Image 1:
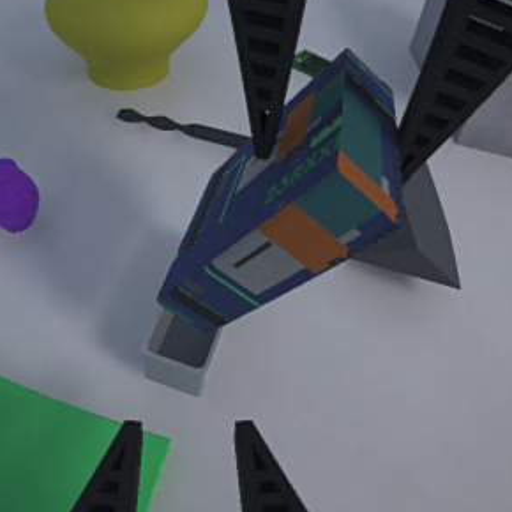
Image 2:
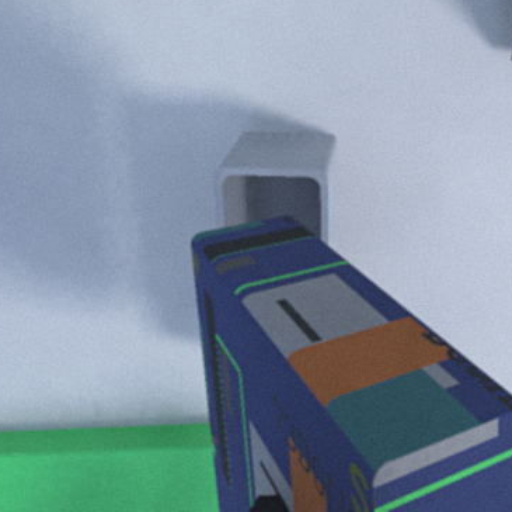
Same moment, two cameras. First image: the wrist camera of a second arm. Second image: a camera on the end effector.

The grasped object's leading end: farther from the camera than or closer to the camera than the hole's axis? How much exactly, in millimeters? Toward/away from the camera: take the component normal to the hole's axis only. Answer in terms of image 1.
0.9 mm farther

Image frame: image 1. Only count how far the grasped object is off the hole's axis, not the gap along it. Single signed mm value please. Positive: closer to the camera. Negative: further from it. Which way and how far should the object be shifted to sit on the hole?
0.9
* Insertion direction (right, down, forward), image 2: [-0.03, -0.35, 0.94]
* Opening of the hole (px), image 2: (275, 302)
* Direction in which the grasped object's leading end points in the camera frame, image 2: [-0.52, -0.25, 0.82]
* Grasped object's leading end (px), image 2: (256, 369)

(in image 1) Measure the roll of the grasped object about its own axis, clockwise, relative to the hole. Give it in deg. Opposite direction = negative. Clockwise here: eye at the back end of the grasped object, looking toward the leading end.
-1
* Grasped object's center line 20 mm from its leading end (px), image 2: (298, 431)
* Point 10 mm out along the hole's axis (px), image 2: (267, 328)
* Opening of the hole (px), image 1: (203, 289)
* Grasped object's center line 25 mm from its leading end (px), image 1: (263, 204)
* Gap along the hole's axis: 24.7 mm
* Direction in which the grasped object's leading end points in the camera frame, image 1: [-0.54, 0.45, 0.71]

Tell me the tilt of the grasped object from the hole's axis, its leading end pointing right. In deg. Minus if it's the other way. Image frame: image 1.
-30

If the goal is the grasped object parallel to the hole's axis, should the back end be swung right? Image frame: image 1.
No
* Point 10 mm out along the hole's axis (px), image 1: (205, 273)

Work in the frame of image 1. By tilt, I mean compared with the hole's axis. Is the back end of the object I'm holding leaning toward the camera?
Yes.

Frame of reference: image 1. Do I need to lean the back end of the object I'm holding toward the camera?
No.
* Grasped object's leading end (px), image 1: (211, 244)
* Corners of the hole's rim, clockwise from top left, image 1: (203, 222), (252, 237), (202, 370), (144, 349)

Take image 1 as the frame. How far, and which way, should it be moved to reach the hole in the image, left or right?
0.9 mm left
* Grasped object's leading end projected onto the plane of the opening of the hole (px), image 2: (278, 297)
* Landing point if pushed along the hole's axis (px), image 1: (205, 287)
